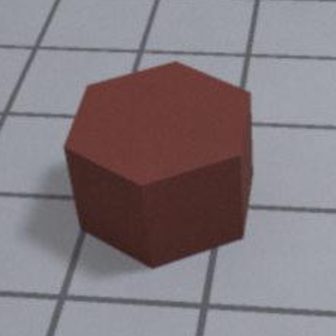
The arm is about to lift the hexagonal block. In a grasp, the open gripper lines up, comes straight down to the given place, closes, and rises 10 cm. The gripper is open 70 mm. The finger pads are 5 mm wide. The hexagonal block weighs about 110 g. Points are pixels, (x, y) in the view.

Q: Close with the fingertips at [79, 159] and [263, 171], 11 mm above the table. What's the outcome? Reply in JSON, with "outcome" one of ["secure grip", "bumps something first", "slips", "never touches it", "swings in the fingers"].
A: {"outcome": "secure grip"}
